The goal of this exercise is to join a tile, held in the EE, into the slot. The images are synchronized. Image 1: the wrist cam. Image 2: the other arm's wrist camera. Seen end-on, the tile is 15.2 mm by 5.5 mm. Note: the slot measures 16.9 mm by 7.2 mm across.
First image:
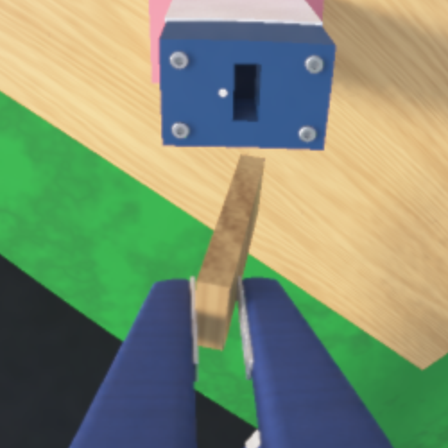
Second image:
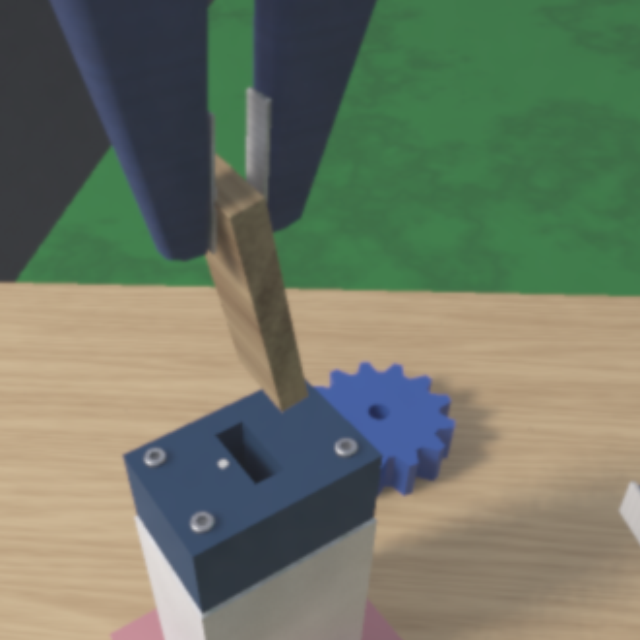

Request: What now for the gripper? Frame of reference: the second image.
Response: Swing the tile's tail end 9 degrees to the right and 6 degrees away from the viewer, pivoting on its tip. Twist it 2 degrees anticlockwise, as seen from its tail end. Shift the tile 5.4 mm to the left and 9.2 mm away from the viewer. Then push it straight in.

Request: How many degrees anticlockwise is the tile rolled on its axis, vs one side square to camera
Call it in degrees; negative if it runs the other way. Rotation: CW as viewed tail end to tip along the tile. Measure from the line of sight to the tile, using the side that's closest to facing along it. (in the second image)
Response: +20
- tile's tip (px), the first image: [249, 184]
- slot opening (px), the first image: [246, 93]
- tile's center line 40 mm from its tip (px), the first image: [214, 304]
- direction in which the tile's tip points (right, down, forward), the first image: [0.24, -0.59, 0.77]
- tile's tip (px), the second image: [272, 378]
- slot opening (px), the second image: [248, 451]
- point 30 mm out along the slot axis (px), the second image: [242, 348]
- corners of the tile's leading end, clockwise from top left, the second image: [239, 361], [264, 346], [308, 396], [282, 412]
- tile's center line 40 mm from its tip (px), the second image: [224, 200]
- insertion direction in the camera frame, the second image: [0.07, 0.67, 0.74]
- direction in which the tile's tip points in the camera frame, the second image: [0.23, 0.57, 0.79]
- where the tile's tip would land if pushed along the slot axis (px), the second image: [275, 484]
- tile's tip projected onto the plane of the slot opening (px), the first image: [244, 128]

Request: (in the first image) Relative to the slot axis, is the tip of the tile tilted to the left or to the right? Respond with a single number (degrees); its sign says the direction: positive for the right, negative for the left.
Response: +11

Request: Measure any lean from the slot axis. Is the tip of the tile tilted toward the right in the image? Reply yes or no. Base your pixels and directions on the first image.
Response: yes
